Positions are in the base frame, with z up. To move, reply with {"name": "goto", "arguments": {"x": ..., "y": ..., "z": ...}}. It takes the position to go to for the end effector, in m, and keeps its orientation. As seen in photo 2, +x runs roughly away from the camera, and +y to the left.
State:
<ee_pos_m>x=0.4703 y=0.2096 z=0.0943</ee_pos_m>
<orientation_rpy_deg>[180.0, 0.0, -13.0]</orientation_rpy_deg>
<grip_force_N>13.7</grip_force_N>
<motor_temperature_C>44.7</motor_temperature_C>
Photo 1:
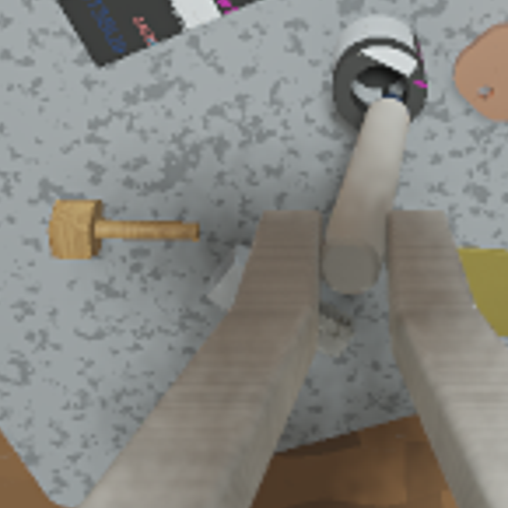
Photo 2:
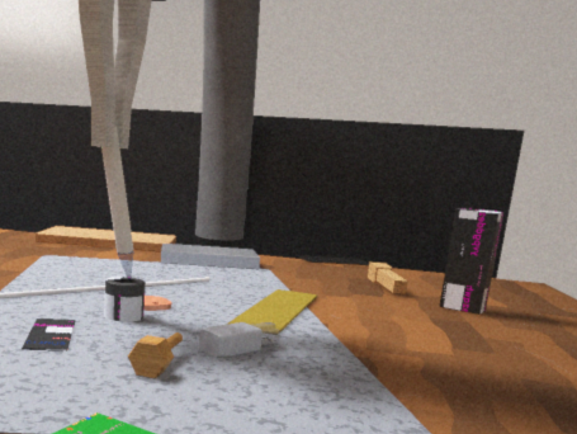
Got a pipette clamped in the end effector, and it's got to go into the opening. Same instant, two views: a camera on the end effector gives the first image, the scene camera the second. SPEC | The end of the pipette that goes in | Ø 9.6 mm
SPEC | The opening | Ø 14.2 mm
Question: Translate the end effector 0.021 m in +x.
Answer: {"name": "goto", "arguments": {"x": 0.4913, "y": 0.2096, "z": 0.0943}}
